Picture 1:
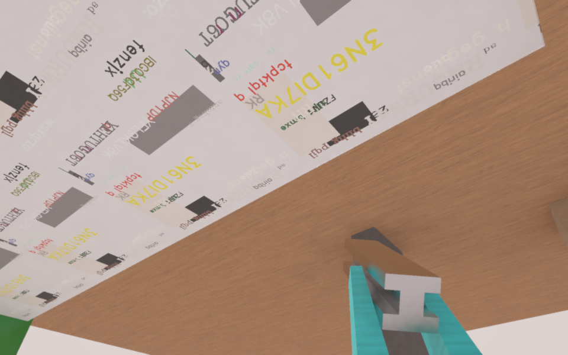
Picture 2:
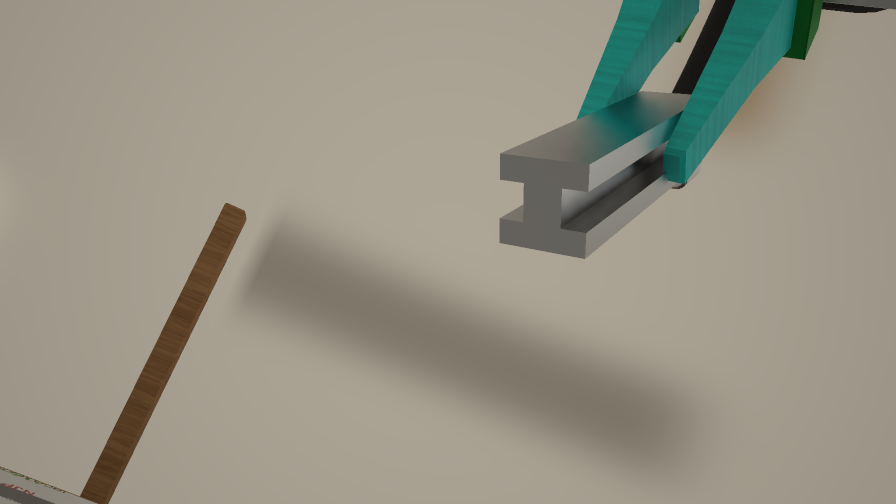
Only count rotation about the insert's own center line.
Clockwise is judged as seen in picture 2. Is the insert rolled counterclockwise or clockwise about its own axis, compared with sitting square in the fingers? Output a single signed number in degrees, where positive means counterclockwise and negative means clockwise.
6
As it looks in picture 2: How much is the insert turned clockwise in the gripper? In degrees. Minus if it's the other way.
-6
